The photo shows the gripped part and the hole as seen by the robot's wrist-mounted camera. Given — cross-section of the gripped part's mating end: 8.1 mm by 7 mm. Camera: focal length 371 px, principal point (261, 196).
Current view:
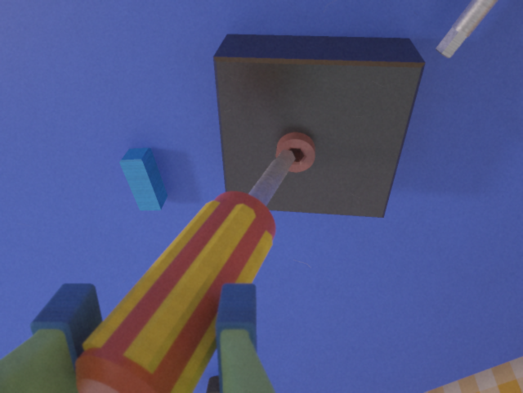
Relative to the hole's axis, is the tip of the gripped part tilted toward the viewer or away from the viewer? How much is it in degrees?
away, 4°
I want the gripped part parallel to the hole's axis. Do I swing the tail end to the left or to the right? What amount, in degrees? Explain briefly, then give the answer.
Tip at (287, 156)
50 mm back along its center line: (242, 220)
If it were straight, that would be at (279, 235)
The difference has a component of 37.5 px to the left
At about 2.89 px/mm, that's 37.5 / 2.89 = 13.0 mm
Its tail end leans asin(13.0 / 50) = 15° that way, so its tip points to the right
Answer: right, 15°
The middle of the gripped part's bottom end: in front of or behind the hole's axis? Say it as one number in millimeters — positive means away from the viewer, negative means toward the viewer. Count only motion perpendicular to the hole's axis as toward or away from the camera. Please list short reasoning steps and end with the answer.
Tip at (287, 156), hole at (295, 156)
Gap along the axis ≈ 1.0 mm
Pushed straight in, it lands at (287, 155)
Its miss has a component of 0.3 px toward the viewer
Scale that way ≈ 1.88 px/mm
Offset = 0.3 / 1.88 = 0.2 mm
Answer: -0.2
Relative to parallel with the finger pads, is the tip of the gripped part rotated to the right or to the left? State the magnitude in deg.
right, 21°
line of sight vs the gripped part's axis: 32°
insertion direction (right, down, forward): [0.11, -0.63, 0.77]
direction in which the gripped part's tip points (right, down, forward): [0.36, -0.53, 0.77]
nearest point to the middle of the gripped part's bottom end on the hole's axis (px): (295, 157)
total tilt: 16°
